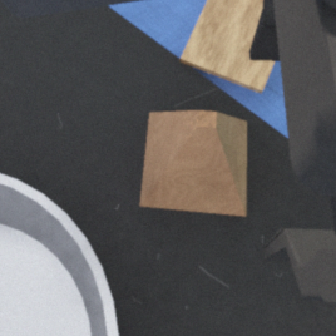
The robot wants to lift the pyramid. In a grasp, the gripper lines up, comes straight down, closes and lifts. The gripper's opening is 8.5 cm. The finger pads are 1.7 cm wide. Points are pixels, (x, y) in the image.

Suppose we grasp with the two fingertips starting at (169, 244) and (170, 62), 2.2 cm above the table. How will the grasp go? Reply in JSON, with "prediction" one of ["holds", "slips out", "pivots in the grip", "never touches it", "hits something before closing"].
{"prediction": "holds"}
